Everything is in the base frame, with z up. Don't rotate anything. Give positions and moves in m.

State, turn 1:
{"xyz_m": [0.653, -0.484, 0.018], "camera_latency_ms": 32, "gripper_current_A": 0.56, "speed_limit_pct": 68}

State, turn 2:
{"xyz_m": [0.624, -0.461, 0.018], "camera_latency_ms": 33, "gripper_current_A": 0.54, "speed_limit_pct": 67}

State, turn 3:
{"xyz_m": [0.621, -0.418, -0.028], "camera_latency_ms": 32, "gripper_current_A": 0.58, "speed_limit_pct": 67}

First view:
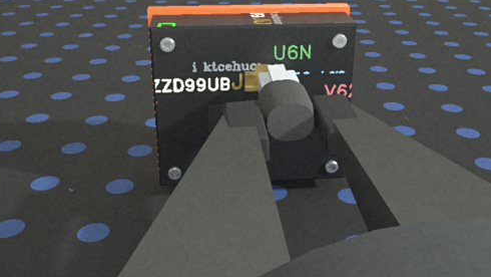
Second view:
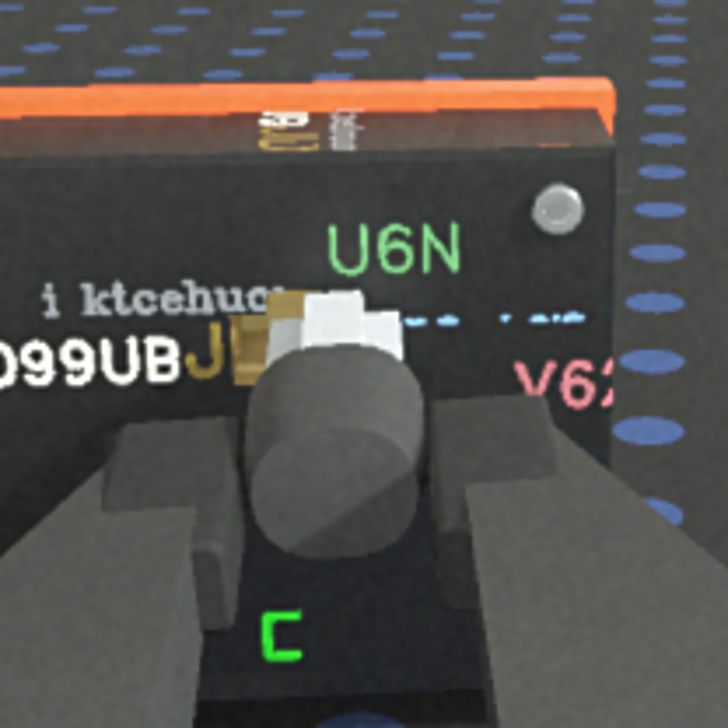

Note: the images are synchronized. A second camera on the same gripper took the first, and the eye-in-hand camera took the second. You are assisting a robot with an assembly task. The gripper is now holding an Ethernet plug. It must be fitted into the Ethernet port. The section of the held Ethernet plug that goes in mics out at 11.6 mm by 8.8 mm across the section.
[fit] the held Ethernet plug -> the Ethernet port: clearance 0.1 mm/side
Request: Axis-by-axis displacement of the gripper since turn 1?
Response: [-0.032, 0.066, -0.046]
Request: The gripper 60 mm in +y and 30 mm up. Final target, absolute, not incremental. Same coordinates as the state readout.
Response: [0.621, -0.358, 0.002]
